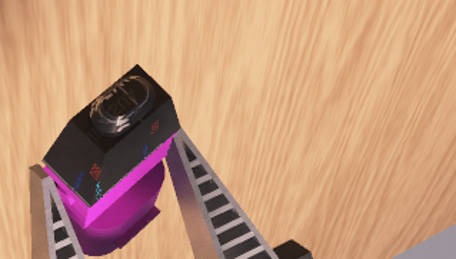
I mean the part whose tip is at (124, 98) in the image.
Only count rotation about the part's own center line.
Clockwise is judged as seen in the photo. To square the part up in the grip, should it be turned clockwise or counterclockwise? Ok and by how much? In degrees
Clockwise, 18°
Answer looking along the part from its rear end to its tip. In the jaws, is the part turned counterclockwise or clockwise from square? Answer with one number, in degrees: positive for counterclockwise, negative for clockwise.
-18
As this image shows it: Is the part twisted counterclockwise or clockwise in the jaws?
Counterclockwise
